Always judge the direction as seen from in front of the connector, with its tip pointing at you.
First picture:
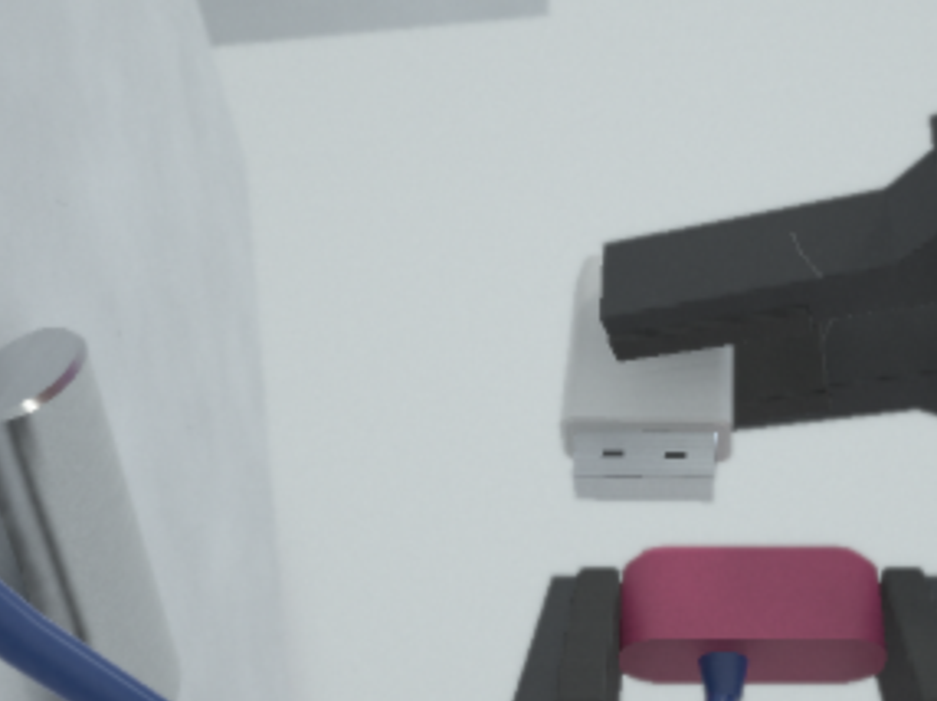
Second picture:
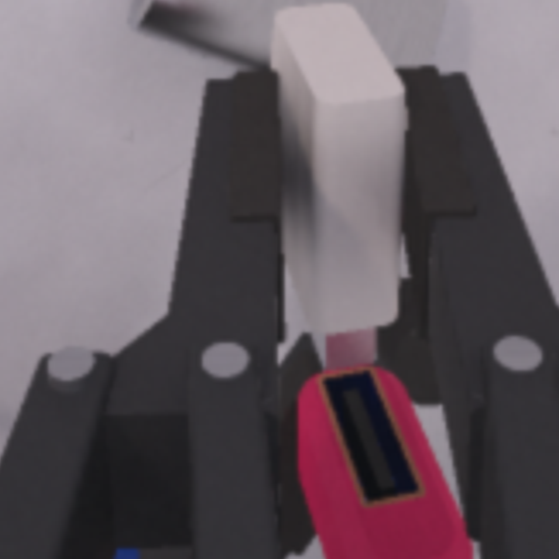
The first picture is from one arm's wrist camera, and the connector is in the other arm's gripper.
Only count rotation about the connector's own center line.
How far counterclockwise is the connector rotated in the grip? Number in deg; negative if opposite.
-13
